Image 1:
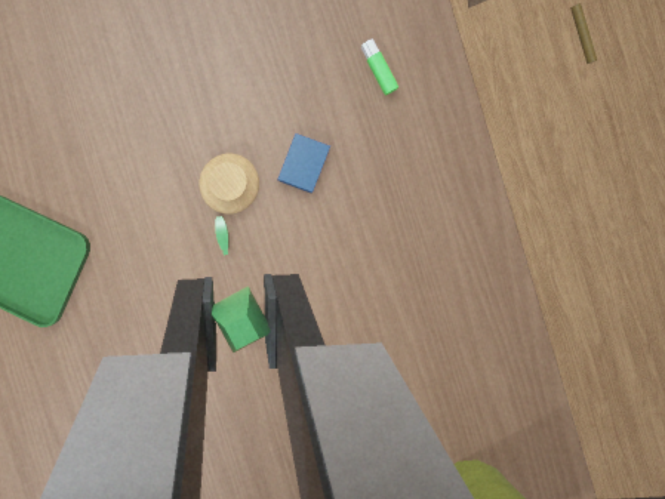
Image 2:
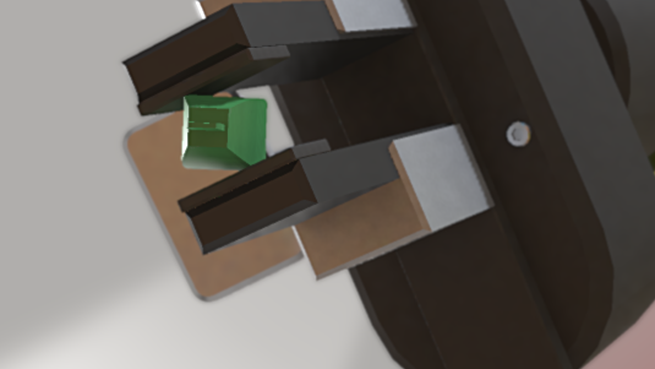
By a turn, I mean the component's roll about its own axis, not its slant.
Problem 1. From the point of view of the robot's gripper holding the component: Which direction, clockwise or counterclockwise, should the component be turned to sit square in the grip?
clockwise
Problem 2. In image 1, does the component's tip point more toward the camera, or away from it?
away
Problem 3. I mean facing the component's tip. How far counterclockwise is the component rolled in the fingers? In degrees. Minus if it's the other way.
-26
